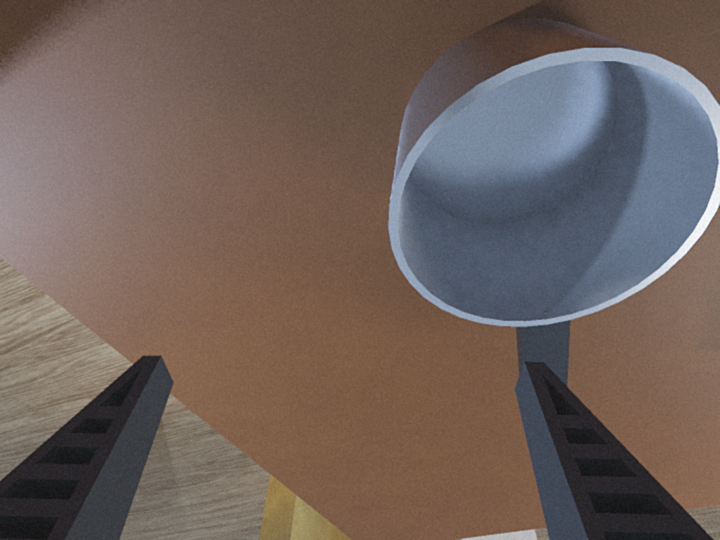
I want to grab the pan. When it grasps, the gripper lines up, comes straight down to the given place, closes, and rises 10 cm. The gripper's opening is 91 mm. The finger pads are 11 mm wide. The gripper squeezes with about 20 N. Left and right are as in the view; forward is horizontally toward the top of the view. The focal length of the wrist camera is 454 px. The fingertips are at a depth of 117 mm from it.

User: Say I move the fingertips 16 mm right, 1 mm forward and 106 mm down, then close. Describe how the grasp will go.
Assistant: It's held firmly, and lifts cleanly.

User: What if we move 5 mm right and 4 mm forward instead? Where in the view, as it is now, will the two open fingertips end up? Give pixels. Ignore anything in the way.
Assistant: (184, 359) and (545, 365)

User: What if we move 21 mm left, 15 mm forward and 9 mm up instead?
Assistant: (44, 358) and (451, 365)

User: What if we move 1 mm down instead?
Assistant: (169, 365) and (518, 371)

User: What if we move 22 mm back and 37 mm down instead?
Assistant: (221, 321) and (479, 325)
